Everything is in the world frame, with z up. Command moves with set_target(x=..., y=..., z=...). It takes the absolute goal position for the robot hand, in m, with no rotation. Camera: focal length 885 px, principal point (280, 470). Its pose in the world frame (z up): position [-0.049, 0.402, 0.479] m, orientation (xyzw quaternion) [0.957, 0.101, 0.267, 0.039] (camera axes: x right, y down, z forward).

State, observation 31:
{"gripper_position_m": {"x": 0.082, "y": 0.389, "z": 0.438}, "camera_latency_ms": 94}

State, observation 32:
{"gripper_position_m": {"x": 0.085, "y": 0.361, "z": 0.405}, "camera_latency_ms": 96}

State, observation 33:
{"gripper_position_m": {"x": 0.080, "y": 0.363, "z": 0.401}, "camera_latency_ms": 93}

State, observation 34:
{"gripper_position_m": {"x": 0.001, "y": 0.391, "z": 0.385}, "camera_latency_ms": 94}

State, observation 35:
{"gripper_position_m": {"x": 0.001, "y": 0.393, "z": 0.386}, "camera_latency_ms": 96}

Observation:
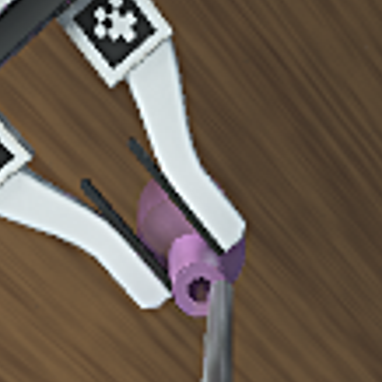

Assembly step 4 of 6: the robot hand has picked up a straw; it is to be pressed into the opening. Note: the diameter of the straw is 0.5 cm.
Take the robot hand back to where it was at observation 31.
set_target(x=0.082, y=0.389, z=0.438)
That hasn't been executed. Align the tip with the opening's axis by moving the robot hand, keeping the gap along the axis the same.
set_target(x=-0.003, y=0.391, z=0.384)
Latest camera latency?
96 ms
